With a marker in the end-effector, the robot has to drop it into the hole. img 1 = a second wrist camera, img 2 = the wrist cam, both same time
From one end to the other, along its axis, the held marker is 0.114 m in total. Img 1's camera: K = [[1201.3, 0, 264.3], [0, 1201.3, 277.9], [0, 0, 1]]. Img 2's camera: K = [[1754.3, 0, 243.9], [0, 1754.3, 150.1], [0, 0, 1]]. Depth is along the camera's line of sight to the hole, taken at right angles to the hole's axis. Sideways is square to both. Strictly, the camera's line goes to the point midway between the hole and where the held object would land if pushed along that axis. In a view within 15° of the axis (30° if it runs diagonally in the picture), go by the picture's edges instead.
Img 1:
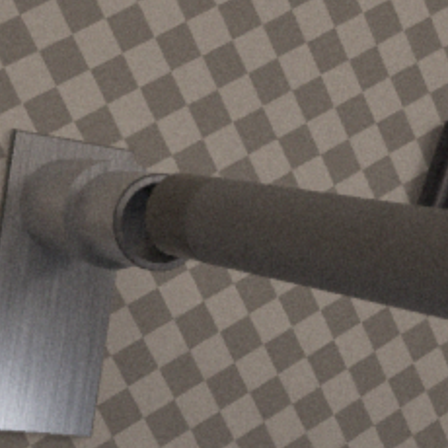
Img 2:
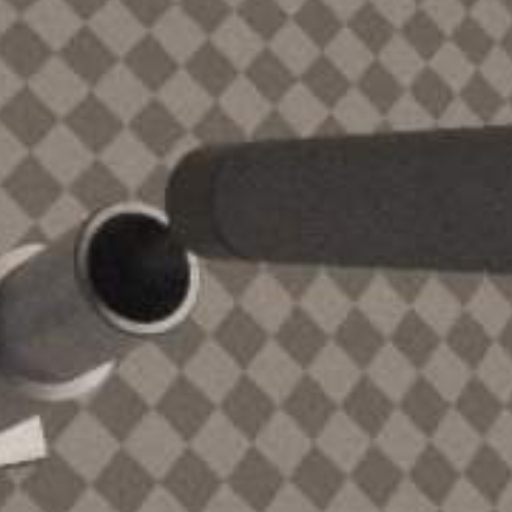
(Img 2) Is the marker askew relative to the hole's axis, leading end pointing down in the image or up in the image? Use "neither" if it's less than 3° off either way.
Up
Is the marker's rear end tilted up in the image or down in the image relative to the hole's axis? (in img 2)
Down
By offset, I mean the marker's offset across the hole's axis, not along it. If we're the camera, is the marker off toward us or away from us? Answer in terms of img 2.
away from us
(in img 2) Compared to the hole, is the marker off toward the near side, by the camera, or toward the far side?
Toward the far side, 3 mm.
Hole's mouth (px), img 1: (160, 222)
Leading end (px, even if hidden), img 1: (176, 213)
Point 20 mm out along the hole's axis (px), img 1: (202, 229)
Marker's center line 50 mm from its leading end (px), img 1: (411, 257)
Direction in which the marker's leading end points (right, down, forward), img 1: [-0.64, -0.15, 0.75]
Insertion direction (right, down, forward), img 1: [-0.40, -0.10, 0.91]
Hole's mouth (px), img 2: (139, 267)
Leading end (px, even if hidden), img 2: (211, 202)
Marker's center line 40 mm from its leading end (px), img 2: (432, 200)
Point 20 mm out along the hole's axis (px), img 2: (222, 217)
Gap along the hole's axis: 16 mm
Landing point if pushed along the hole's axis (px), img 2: (147, 241)
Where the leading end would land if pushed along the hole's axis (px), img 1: (145, 209)
